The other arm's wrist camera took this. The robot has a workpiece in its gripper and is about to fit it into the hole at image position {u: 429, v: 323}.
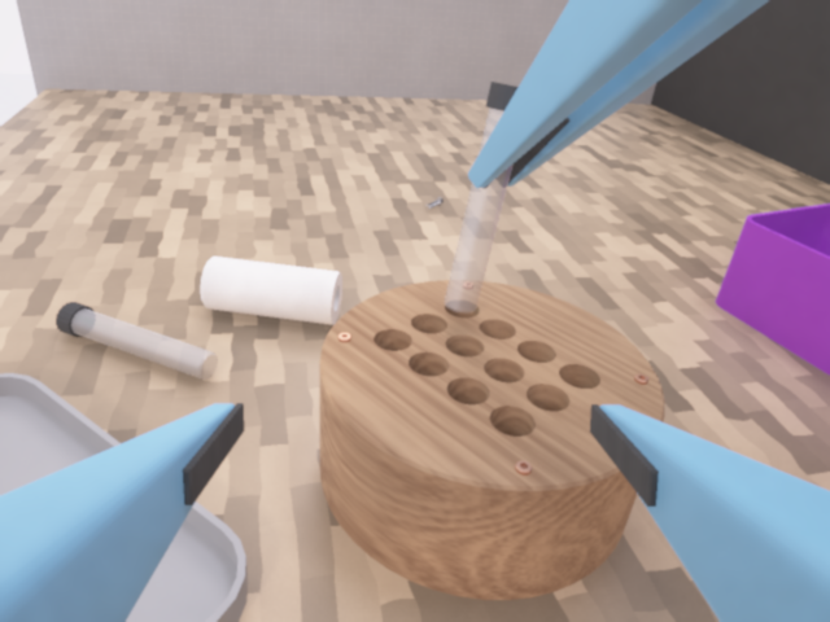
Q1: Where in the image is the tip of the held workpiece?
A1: (459, 307)
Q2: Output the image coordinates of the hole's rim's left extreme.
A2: (410, 321)
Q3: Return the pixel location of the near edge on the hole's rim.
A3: (427, 333)
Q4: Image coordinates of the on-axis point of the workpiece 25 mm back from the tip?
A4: (473, 250)
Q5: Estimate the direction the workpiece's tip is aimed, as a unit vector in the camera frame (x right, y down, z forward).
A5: [-0.19, 0.92, 0.35]
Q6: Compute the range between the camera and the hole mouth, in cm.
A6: 25.9 cm
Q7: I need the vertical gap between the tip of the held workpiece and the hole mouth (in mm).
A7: 7.0
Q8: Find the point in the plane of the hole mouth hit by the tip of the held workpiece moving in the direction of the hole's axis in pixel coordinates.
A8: (457, 321)
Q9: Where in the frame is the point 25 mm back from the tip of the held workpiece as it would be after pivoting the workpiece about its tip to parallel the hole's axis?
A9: (467, 253)
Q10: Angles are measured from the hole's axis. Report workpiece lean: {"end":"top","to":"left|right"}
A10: {"end":"top","to":"right"}
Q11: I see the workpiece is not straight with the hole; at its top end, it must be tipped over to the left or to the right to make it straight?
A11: It must be tipped to the left.
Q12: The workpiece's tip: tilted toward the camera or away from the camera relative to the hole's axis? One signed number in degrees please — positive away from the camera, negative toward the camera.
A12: -10
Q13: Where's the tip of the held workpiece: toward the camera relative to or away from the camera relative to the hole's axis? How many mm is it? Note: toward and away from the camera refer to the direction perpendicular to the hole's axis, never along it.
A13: 4.2 mm away
